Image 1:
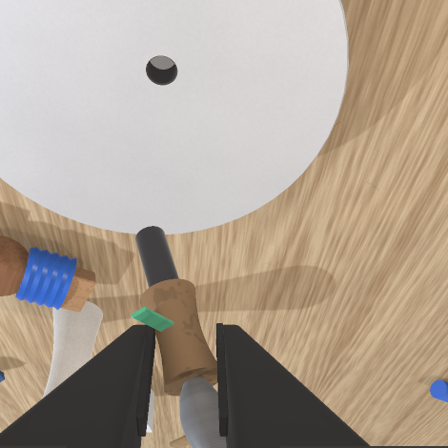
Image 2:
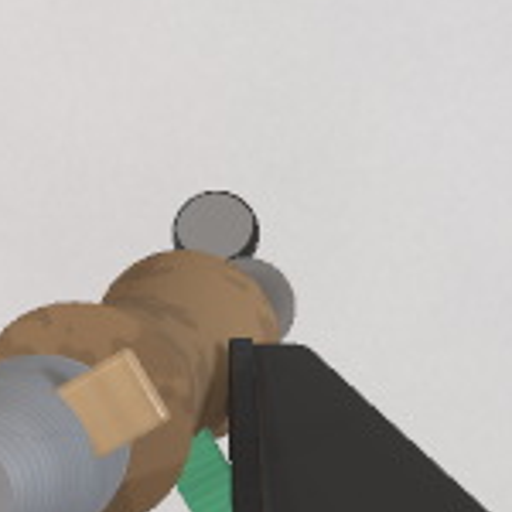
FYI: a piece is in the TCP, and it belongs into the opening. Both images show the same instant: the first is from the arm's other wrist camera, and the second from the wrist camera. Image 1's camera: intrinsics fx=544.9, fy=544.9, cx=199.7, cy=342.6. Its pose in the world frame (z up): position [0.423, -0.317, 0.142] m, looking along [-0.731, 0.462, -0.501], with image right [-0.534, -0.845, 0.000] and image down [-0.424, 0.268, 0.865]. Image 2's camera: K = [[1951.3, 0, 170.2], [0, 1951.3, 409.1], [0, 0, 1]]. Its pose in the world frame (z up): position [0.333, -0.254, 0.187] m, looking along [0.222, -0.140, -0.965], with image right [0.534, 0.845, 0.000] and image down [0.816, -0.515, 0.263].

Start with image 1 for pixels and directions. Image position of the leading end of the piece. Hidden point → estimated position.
[149, 235]
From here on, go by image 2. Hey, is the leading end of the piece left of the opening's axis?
no
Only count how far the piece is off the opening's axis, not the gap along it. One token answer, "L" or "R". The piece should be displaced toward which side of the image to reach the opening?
L
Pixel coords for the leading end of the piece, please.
[248, 305]
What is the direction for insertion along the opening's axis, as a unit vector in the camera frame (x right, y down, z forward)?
[0.00, -0.26, 0.96]
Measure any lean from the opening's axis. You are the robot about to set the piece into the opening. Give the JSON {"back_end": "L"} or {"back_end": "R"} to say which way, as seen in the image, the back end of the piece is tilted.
{"back_end": "L"}
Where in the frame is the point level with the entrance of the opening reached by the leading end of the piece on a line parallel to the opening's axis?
[227, 187]
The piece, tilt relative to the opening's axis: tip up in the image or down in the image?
down
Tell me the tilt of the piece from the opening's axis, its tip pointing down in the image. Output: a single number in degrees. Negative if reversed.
2.8
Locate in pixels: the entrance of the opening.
[215, 233]
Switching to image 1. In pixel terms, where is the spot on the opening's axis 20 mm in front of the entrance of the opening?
[158, 126]
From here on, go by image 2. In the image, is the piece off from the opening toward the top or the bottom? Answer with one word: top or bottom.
top
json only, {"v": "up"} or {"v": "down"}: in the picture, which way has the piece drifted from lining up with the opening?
{"v": "up"}
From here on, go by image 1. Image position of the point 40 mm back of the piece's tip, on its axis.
[204, 418]
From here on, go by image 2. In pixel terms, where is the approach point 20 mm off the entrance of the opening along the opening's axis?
[221, 280]
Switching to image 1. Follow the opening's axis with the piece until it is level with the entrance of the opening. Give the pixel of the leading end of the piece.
[158, 86]
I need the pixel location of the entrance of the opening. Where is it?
[161, 70]
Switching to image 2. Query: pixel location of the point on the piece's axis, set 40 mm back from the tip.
[29, 450]
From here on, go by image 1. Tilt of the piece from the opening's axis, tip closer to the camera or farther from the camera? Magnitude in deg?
closer, 1.0°
